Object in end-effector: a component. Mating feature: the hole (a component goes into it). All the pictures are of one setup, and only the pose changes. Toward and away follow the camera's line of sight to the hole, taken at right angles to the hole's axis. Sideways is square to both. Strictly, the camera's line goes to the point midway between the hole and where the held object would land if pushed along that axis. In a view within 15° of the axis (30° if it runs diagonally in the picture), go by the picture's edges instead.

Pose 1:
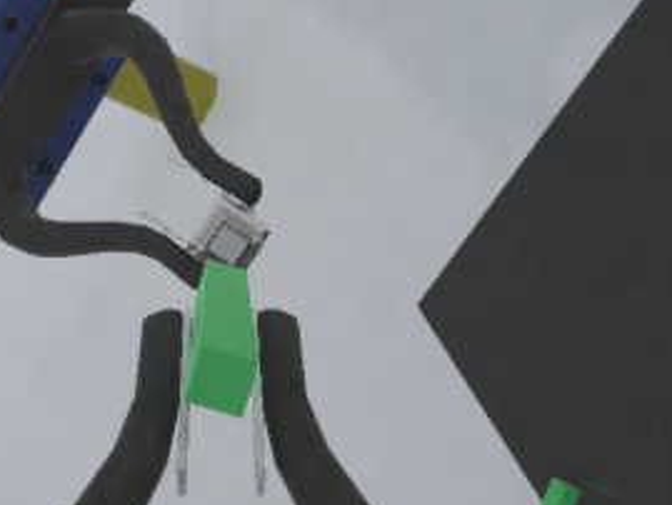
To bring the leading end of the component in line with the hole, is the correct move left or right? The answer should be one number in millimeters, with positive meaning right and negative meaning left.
+2
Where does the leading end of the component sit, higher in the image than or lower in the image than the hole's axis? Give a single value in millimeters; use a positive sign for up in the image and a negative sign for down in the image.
-2
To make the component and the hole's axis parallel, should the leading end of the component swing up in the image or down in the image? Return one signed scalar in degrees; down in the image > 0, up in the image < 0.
0
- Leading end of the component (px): (220, 284)
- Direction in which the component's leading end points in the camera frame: [0.01, -0.08, 1.00]

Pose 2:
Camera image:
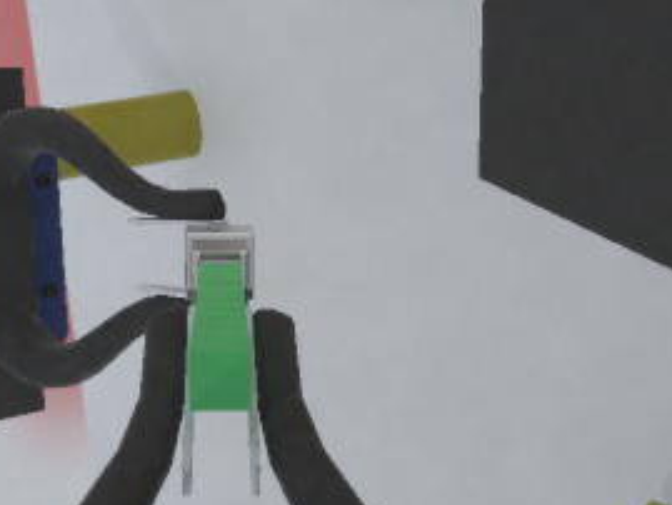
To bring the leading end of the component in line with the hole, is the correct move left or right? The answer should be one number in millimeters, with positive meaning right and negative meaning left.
0
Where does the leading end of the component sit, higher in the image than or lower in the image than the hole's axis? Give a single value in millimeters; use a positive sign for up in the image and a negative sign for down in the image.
0
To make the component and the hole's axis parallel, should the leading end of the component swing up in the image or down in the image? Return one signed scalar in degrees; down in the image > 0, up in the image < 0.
0
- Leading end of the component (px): (220, 284)
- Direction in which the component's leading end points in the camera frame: [0.01, -0.08, 1.00]

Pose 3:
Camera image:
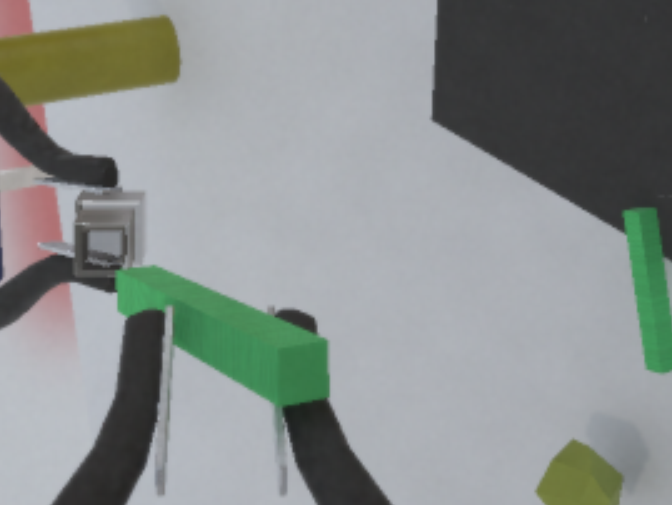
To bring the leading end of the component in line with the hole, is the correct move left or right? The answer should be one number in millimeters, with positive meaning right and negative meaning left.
-8
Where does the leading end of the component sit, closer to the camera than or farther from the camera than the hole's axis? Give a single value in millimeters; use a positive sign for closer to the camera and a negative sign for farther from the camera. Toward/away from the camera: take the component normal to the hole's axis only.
0
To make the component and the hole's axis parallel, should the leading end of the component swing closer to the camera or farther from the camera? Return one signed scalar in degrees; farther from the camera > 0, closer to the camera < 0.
-15
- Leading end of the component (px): (136, 288)
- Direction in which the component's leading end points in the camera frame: [-0.44, -0.07, 0.90]
